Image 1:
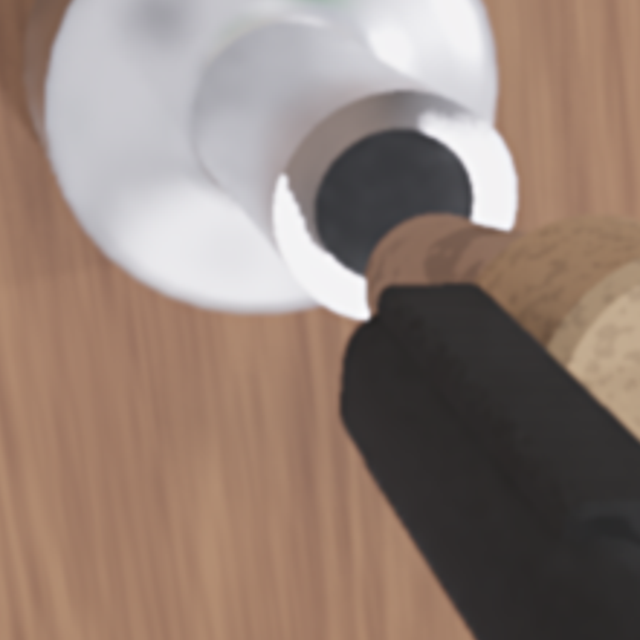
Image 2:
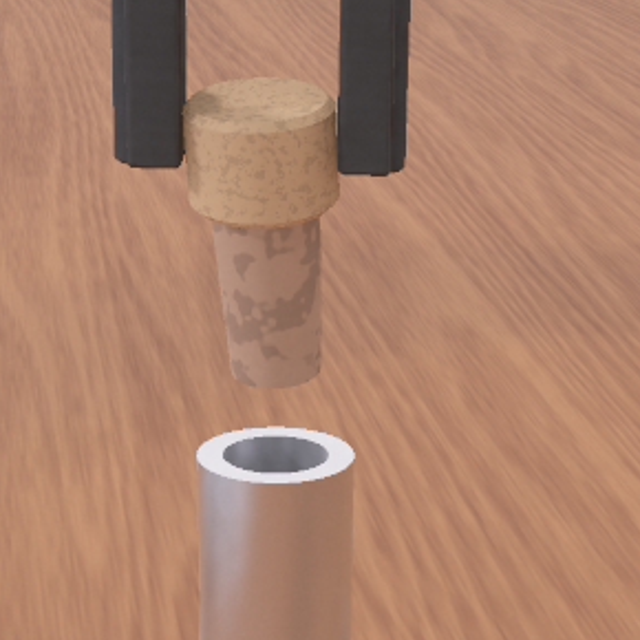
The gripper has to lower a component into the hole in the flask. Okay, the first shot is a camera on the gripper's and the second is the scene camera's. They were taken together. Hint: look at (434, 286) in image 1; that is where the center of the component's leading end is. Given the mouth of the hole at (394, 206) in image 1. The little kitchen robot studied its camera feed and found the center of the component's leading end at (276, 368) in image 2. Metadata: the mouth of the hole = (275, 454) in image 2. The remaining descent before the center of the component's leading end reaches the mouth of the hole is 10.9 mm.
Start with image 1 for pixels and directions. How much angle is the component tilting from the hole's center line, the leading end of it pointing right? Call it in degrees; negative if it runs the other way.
-3

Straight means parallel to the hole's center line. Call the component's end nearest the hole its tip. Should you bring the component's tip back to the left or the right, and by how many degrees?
The right, 3°

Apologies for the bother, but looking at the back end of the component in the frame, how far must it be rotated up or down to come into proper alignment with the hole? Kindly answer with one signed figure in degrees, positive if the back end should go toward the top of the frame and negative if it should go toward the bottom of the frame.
-8°

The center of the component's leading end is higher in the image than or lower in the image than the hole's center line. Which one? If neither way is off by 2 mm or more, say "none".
lower

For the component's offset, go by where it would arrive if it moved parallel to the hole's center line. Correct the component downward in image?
No
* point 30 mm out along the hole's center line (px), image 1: (535, 325)
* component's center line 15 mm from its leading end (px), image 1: (520, 326)
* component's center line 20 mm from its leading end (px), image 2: (267, 229)
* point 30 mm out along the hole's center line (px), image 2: (275, 237)
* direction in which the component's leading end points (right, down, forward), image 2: [0.00, 0.86, 0.51]
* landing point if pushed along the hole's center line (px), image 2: (276, 444)
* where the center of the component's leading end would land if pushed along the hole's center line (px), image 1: (391, 246)
